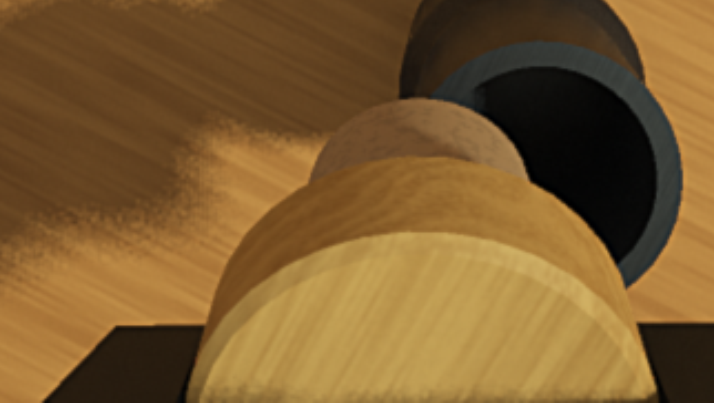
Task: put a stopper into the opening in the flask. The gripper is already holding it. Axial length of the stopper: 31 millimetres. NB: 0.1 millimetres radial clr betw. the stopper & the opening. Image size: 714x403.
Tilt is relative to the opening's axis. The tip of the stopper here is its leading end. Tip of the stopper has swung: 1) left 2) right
1

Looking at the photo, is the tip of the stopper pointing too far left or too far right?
It's pointing too far left.

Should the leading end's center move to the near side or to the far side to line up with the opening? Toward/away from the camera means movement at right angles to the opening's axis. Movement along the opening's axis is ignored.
far side

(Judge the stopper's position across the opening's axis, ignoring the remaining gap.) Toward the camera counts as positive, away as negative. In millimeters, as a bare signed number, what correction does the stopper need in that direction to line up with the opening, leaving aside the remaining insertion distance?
-1.6

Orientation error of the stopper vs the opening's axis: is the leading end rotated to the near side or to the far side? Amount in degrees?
13° to the near side

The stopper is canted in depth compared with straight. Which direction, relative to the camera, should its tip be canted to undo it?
Away from the camera

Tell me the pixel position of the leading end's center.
(418, 199)

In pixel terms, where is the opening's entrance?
(542, 178)

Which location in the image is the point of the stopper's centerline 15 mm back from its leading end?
(419, 298)

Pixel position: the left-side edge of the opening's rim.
(429, 184)

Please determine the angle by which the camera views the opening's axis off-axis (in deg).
19

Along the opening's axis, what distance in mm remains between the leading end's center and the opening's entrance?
9.2 mm

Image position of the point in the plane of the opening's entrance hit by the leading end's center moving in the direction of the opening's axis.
(422, 169)
